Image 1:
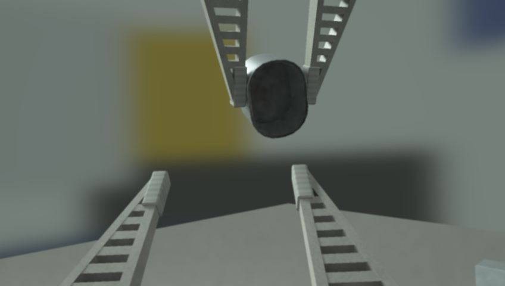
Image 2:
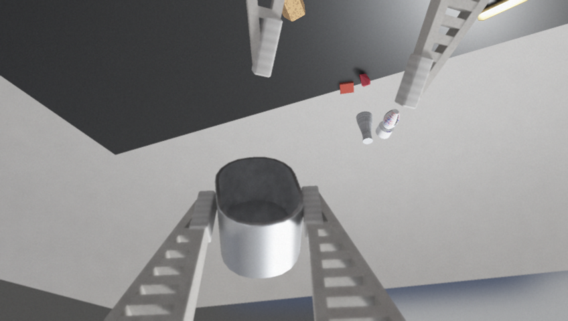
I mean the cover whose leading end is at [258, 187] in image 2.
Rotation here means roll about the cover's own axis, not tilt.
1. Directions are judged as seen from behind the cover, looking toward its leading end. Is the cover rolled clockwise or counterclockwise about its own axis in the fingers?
Clockwise
